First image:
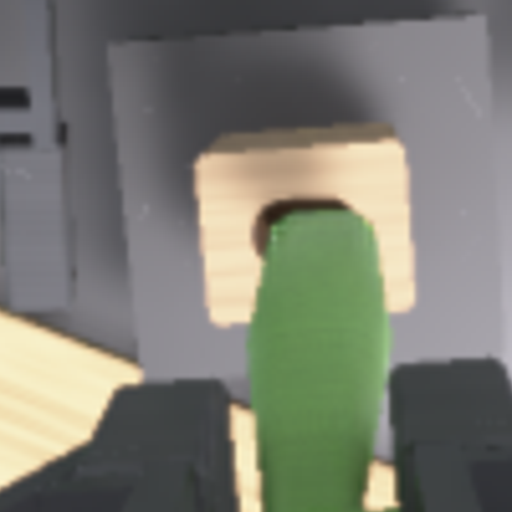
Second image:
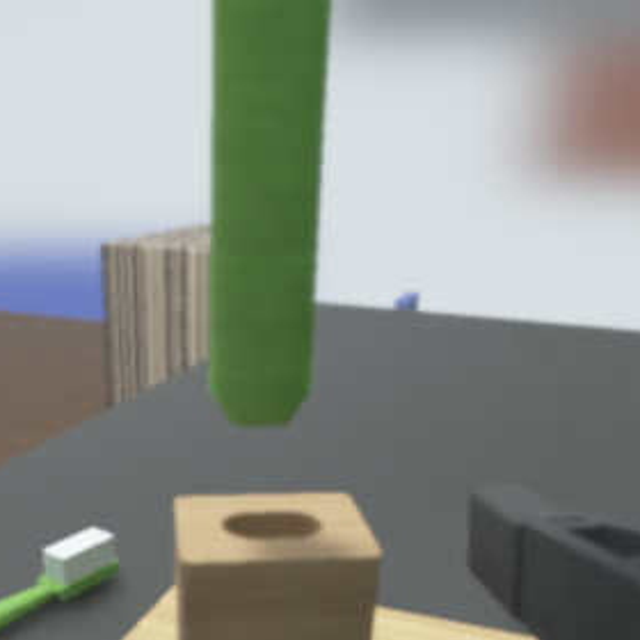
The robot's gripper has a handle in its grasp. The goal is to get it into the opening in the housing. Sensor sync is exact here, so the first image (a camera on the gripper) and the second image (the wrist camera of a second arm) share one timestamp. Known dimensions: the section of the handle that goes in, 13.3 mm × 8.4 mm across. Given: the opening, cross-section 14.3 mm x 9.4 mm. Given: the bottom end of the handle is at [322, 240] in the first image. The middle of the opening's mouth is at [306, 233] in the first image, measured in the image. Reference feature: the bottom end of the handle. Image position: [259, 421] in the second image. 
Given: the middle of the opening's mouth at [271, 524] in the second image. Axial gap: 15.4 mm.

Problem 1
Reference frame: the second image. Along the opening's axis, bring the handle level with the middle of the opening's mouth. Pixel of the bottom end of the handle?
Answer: [255, 527]

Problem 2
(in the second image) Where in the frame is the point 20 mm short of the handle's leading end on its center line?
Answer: [263, 263]

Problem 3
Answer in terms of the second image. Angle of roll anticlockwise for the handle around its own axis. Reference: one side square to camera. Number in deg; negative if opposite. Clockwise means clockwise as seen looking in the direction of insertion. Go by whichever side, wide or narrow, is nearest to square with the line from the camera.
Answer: 8

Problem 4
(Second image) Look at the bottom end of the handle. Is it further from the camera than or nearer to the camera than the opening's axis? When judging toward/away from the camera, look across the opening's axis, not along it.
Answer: Nearer

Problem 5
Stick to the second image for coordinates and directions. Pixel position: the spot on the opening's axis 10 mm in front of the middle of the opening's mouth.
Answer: [274, 457]

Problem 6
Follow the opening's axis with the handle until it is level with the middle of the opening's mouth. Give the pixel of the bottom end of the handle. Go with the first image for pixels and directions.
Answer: [323, 225]

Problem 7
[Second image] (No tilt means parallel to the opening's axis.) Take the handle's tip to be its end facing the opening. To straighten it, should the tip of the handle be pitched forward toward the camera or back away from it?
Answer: The tip should be pitched back away from the camera.

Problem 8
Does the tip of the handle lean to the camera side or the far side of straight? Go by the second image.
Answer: It leans to the camera side, by 2°.

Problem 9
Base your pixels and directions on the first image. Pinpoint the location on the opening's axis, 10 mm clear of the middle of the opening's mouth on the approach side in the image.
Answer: [304, 243]

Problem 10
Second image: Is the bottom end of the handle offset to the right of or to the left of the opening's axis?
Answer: Left

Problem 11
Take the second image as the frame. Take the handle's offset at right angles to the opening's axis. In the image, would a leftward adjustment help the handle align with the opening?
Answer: No
